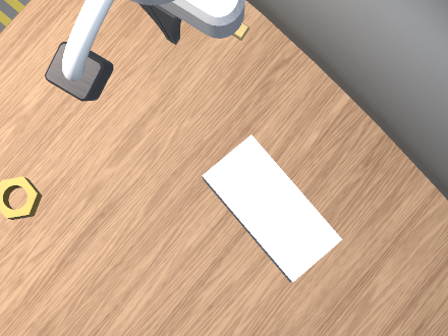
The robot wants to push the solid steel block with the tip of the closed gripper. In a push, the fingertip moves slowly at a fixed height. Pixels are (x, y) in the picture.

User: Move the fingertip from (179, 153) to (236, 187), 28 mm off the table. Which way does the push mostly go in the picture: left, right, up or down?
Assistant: right

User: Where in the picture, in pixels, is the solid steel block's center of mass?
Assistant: (270, 209)

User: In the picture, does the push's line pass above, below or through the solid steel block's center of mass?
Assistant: Through it

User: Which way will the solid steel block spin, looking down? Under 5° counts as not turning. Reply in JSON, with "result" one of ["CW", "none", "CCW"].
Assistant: {"result": "none"}
